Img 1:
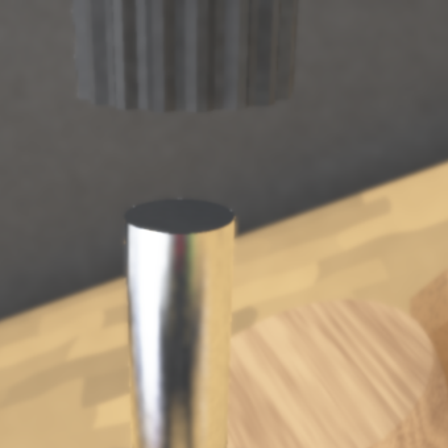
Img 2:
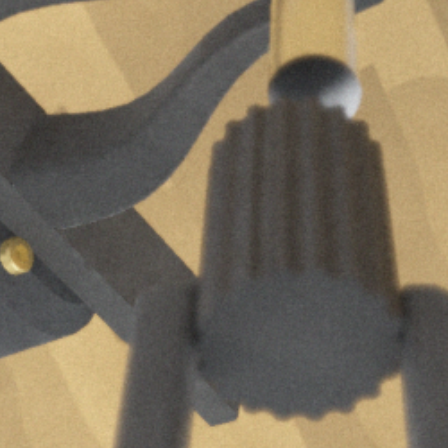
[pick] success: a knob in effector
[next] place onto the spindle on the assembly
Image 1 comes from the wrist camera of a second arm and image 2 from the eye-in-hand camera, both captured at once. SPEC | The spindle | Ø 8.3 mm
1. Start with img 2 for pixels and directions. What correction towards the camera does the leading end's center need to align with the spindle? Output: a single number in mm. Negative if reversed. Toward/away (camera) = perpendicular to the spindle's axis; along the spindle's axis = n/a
1.4

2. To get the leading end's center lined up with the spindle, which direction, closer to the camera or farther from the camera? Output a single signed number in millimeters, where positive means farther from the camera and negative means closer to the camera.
-1.4

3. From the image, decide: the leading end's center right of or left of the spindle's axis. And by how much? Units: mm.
1.5 mm left

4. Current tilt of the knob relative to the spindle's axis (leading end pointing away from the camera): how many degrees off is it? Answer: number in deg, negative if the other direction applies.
1

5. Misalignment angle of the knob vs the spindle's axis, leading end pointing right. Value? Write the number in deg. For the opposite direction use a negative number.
-1

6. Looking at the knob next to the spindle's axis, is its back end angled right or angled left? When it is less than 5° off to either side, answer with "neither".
neither
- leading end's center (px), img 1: (184,92)
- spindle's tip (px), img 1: (179,215)
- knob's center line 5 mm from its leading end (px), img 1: (184,12)
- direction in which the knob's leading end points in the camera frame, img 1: [0.00, 0.90, 0.43]
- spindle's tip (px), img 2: (314,93)
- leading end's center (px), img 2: (296,169)
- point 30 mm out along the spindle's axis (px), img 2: (318,340)
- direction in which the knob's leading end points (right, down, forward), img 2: [-0.01, -0.57, 0.82]
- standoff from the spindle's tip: 9.3 mm
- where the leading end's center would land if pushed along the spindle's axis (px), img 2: (297,106)
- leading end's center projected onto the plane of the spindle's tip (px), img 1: (184,224)
